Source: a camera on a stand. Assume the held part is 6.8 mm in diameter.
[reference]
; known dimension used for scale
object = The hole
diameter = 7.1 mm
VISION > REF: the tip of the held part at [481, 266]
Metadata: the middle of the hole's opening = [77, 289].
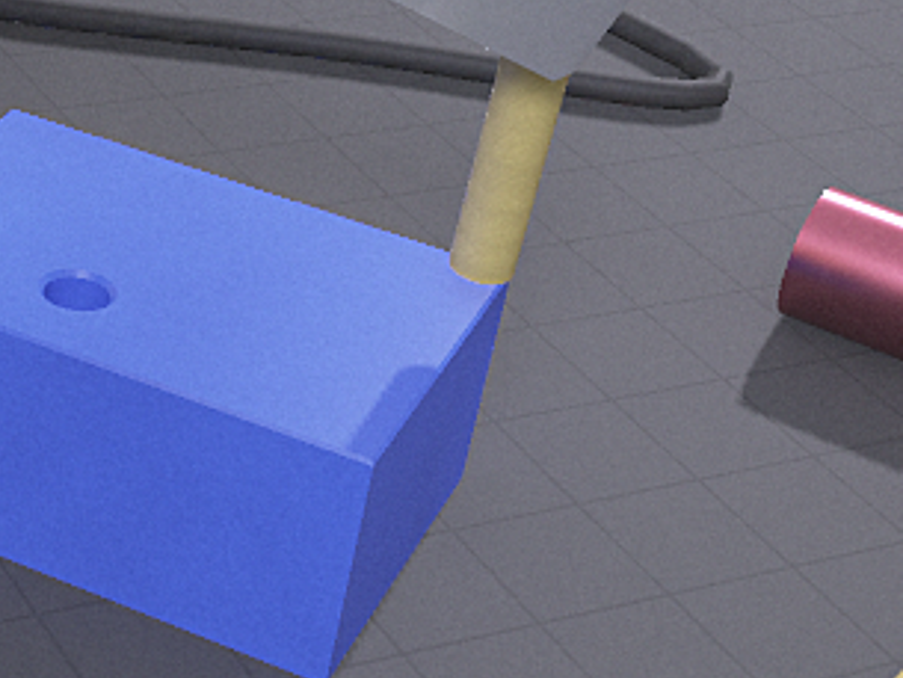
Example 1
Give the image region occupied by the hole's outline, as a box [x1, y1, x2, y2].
[43, 271, 111, 307]
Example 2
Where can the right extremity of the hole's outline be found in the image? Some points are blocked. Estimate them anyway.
[110, 295]
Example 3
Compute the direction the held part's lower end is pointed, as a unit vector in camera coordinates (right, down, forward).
[-0.11, 0.83, 0.55]
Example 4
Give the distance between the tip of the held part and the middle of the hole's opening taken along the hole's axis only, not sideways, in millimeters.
7.7
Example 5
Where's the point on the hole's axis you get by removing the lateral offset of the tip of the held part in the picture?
[86, 225]
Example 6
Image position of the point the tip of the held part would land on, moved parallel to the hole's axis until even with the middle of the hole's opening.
[466, 329]
